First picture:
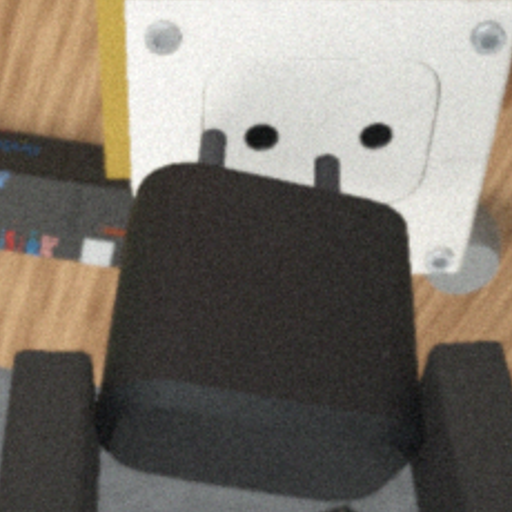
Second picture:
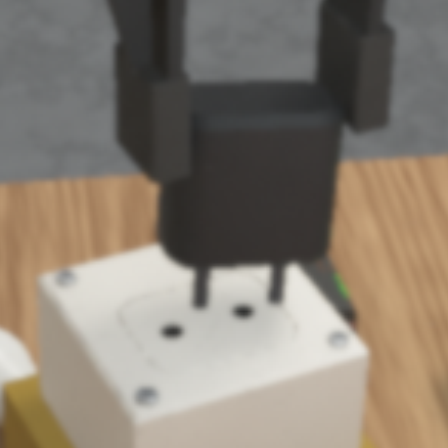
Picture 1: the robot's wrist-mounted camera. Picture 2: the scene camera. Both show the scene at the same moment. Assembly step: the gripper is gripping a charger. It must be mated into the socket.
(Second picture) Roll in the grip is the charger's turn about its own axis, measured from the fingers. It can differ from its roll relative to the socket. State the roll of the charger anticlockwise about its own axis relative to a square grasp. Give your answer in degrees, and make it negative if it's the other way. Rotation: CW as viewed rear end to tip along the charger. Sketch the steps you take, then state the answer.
Across its tip, its midline runs from (191, 307) to (283, 301)
Square in the fingers, that would run from (194, 312) to (279, 296)
So it's rolled about 13° clockwise
Answer: -13
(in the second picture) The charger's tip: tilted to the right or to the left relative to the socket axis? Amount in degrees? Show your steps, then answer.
Tip at (237, 304)
50 mm back along its center line: (253, 117)
If it were straight, that would be at (245, 132)
The difference has a component of 7.6 px to the right
At about 4.37 px/mm, that's 7.6 / 4.37 = 1.7 mm
Its rear end leans asin(1.7 / 50) = 2° that way, so its tip points to the left
Answer: Left, 2°
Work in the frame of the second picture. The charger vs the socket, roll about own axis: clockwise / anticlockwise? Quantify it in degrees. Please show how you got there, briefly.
Across its tip, its midline runs from (191, 307) to (283, 301)
Matched to the socket, that would run from (194, 312) to (279, 296)
So it's rolled about 13° clockwise
Answer: Clockwise, 13°
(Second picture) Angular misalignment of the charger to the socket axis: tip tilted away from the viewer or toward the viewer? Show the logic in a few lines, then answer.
If it were straight, the charger would be seen about 52° from end-on
It's seen about 60° from end-on
Its rear end leans 60 - 52 = 8° away from the viewer, so its tip points toward the viewer
Answer: Toward
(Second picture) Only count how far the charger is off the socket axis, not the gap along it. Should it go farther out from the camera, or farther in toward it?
Farther in toward the camera, 4.1 mm.
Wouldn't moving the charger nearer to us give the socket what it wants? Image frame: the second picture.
Yes
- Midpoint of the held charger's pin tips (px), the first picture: (270, 148)
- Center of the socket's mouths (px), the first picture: (319, 137)
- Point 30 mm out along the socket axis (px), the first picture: (344, 269)
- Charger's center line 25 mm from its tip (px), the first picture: (265, 272)
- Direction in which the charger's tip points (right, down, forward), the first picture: [0.09, -0.67, 0.74]
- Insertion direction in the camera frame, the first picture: [-0.01, -0.58, 0.81]
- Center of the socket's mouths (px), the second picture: (207, 321)
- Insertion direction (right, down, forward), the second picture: [-0.07, 0.80, 0.60]
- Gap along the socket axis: 2.4 mm
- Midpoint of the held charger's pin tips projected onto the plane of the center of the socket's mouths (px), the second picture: (237, 312)
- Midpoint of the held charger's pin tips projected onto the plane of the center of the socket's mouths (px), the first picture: (269, 139)
